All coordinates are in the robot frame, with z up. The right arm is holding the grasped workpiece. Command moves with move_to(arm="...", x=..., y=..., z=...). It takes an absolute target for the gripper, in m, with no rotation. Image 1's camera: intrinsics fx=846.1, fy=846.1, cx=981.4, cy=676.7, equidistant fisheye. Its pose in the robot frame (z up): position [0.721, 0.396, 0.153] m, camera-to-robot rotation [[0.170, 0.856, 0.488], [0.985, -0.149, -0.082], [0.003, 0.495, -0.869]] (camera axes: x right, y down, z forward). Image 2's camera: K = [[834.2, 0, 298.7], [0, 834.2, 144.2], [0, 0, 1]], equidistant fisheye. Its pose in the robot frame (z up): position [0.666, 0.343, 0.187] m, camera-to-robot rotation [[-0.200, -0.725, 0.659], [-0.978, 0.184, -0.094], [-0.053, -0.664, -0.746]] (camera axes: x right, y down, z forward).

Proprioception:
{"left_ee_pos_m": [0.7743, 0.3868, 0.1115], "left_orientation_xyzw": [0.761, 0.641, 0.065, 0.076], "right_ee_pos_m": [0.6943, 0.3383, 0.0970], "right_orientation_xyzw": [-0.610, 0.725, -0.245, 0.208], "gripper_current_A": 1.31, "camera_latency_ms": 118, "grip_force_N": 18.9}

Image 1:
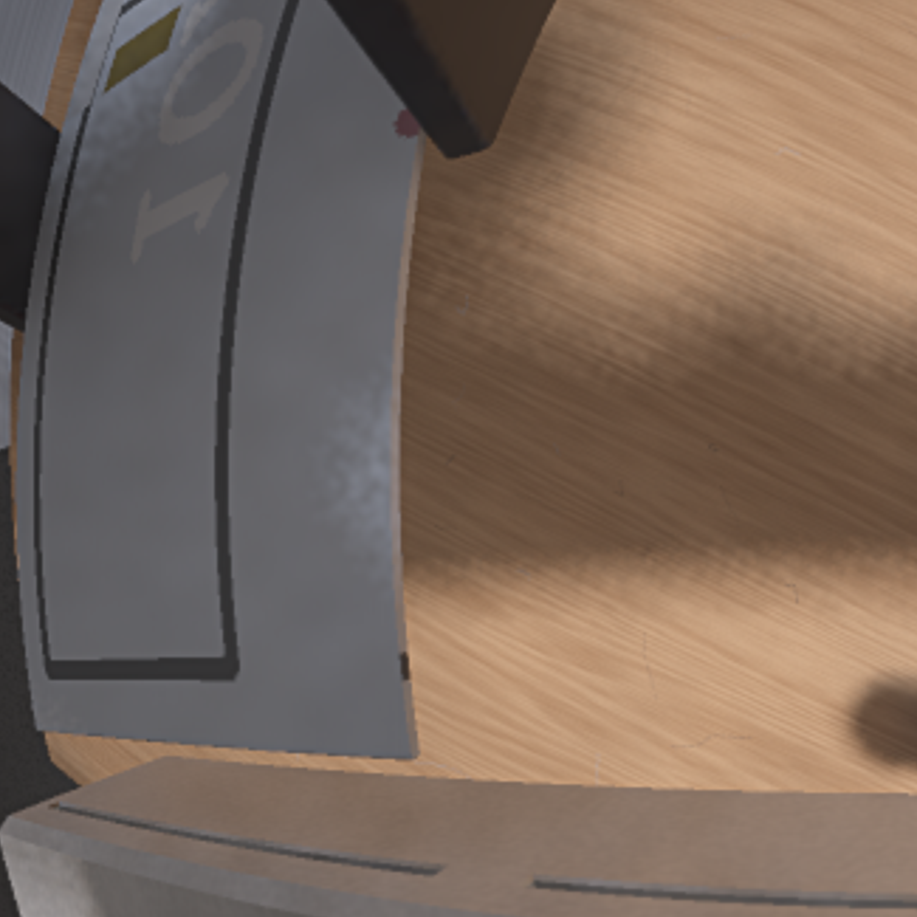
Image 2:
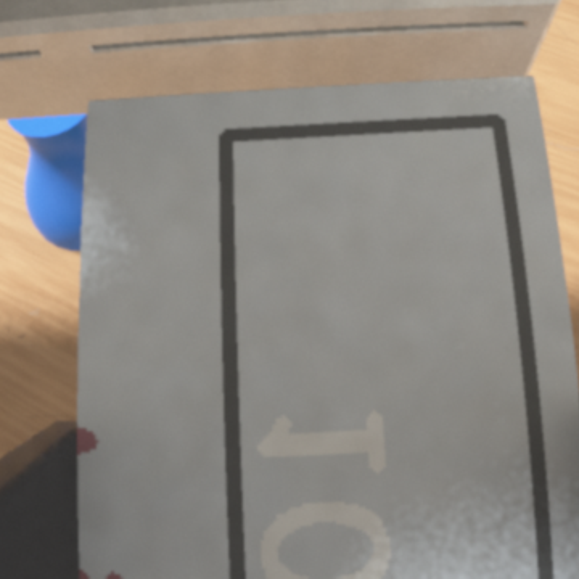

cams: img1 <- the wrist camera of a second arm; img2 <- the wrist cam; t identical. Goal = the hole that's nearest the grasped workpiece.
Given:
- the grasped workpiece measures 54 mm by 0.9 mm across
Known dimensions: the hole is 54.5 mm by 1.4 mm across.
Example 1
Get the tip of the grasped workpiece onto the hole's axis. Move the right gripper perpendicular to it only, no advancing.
move_to(arm="right", x=0.6943, y=0.3382, z=0.0970)
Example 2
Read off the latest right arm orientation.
[-0.610, 0.725, -0.245, 0.208]
